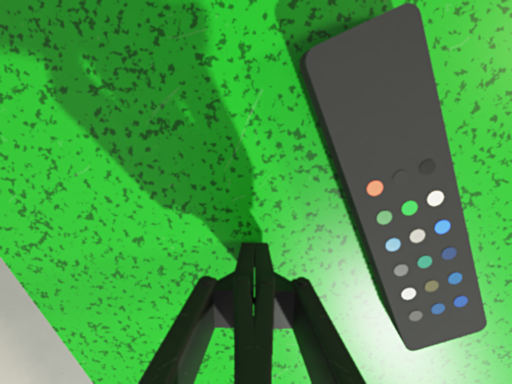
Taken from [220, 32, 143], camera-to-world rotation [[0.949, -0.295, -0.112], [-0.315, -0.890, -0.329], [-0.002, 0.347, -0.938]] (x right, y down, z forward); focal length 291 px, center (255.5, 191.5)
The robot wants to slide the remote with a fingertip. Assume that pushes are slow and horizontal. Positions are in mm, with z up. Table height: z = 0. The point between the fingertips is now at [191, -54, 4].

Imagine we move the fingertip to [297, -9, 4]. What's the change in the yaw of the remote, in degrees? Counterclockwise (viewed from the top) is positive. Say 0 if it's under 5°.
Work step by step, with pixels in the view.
The push goes from [254, 258] to [443, 116].
In the view, it goes mostly right.
The center of mass is at [402, 207]. Projected to the push's height, it's at [398, 203].
The push's line passes above the center of mass.
Pushing right, above the center of mass, turns it clockwise.
Answer: -38
